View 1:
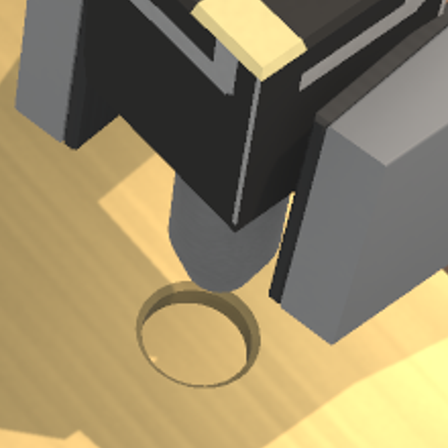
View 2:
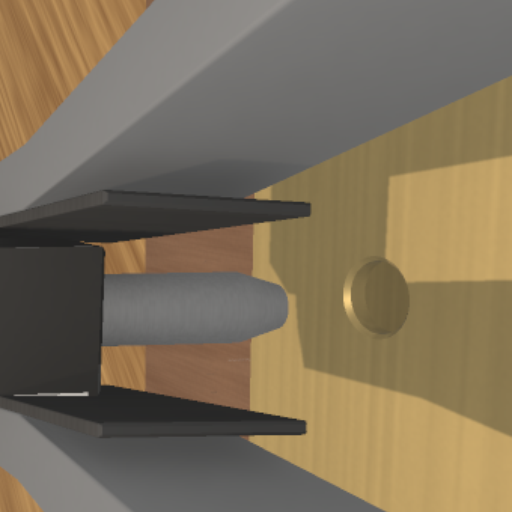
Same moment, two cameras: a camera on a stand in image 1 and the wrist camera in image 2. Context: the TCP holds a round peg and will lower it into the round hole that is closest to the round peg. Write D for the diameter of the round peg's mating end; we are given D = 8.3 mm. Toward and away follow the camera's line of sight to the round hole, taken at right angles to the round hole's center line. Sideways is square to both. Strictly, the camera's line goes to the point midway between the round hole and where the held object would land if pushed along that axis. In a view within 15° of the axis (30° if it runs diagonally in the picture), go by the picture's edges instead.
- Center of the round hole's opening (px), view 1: (198, 333)
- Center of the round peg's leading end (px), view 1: (219, 262)
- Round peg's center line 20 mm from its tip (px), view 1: (242, 125)
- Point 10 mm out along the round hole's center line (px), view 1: (222, 271)
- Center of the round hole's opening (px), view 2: (374, 297)
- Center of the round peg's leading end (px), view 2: (275, 306)
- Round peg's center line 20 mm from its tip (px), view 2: (111, 309)
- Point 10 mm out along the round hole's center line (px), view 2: (302, 304)
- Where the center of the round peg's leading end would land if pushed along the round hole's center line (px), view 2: (367, 298)
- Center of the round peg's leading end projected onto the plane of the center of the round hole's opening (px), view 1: (188, 342)
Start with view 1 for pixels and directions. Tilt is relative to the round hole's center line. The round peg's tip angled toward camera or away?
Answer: away
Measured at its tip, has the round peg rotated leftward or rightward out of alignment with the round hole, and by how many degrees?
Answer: Rightward, 5.4°
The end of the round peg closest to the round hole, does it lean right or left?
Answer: It leans right.
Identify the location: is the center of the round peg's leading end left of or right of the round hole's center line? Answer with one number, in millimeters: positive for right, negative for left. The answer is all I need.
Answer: 0
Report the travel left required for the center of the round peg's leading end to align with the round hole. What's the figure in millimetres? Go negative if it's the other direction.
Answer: 0
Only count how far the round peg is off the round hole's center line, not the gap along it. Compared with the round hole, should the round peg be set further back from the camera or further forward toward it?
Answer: Further back
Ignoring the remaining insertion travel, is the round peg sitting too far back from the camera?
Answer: No.
